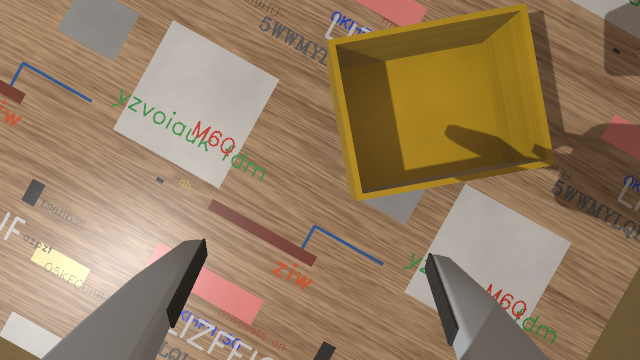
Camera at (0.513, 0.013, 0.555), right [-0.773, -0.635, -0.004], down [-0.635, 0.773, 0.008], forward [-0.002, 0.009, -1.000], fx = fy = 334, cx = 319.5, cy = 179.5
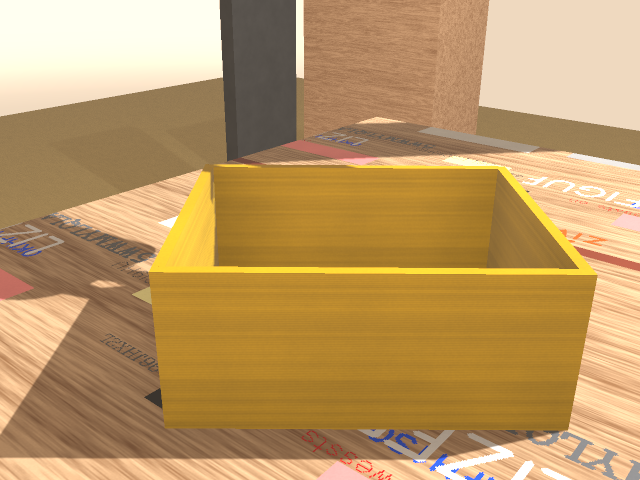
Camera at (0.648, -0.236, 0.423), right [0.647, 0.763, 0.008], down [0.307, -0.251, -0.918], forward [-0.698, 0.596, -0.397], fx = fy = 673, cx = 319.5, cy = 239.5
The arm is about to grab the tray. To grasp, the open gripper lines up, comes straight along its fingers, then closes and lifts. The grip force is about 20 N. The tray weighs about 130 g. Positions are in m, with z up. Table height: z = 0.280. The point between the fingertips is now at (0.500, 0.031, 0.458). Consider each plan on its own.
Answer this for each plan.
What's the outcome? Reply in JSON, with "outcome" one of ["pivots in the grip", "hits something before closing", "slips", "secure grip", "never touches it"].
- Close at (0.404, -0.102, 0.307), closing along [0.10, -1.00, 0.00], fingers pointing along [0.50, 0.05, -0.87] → {"outcome": "slips"}
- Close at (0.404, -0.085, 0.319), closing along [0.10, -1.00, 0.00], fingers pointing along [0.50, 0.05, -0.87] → {"outcome": "slips"}
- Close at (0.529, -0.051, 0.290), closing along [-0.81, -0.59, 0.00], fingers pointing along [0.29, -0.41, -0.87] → {"outcome": "secure grip"}
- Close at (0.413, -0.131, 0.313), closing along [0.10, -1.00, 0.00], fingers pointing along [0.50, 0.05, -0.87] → {"outcome": "hits something before closing"}
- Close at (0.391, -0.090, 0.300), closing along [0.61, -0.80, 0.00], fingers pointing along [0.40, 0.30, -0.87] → {"outcome": "never touches it"}
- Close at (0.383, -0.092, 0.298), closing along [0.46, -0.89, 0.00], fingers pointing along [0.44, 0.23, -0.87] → {"outcome": "never touches it"}
